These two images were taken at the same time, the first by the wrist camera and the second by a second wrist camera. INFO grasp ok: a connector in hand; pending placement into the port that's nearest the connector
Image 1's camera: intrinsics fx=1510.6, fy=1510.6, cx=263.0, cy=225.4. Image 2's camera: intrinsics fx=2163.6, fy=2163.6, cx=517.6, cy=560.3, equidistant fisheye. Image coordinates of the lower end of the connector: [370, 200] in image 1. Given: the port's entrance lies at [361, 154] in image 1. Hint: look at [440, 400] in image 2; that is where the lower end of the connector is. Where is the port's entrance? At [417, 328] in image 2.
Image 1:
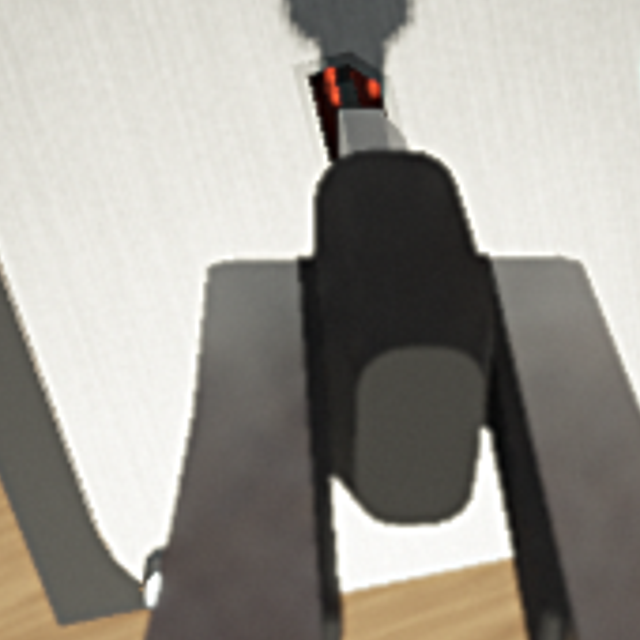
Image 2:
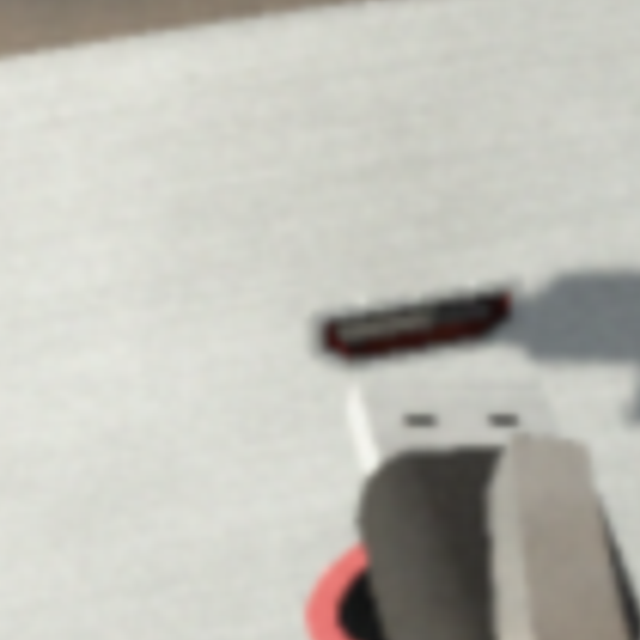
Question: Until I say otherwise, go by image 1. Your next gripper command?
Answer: Roll the connector 14° counterclockwise, as seen from its rear end. Then push it straight in.
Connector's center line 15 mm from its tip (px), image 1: [391, 306]
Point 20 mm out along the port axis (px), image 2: [483, 524]
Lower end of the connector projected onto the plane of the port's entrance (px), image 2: [416, 328]
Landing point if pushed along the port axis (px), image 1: [361, 155]
